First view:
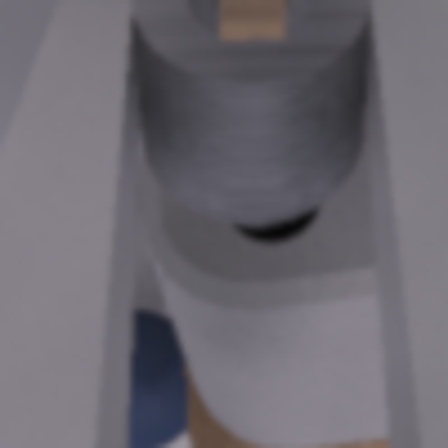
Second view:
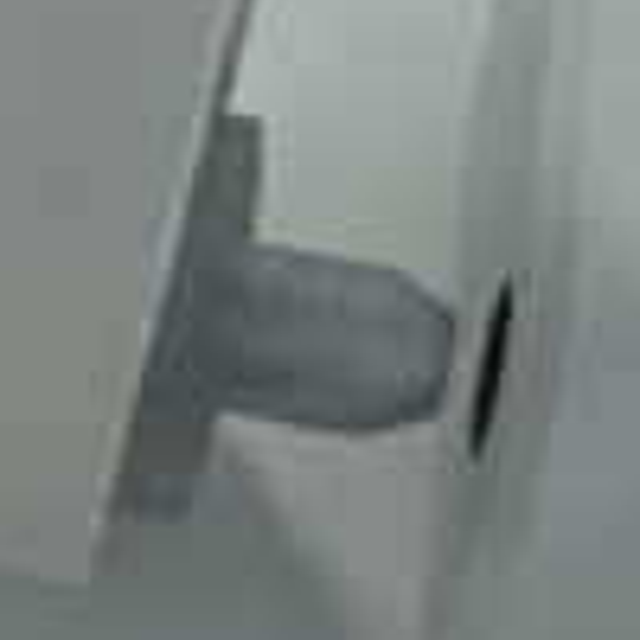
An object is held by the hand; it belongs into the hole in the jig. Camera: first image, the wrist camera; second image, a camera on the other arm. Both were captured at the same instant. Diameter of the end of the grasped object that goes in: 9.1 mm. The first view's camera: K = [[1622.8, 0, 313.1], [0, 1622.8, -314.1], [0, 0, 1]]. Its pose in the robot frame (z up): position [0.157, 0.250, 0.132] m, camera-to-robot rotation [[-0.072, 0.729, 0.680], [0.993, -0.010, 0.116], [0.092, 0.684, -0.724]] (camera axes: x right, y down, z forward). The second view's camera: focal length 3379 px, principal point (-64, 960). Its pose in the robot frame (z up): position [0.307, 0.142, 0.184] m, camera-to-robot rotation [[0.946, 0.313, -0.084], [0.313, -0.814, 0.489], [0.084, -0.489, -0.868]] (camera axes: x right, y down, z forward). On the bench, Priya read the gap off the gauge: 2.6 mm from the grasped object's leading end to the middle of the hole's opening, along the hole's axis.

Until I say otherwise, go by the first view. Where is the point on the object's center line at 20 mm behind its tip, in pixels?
(252, 75)
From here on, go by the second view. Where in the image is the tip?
(447, 366)
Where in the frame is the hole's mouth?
(490, 371)
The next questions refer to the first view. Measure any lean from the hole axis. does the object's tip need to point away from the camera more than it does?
yes
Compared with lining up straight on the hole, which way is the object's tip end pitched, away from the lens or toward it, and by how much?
Toward the lens, 6°
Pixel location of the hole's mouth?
(274, 198)
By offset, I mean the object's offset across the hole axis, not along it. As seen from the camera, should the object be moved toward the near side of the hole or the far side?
far
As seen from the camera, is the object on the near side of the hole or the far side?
near
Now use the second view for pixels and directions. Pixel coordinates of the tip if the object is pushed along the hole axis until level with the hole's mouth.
(496, 375)
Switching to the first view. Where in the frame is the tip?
(254, 205)
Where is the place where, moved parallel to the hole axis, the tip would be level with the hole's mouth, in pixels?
(257, 217)
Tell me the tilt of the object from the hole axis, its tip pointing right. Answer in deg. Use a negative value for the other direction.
-8
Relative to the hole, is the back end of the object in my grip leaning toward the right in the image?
Yes
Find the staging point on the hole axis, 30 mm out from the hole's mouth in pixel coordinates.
(236, 33)
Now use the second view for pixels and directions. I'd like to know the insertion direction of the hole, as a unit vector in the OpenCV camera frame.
[0.99, 0.17, 0.00]
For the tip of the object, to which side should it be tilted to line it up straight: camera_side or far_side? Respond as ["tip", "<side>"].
["tip", "far_side"]
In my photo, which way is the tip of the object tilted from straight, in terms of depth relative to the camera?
Toward the camera
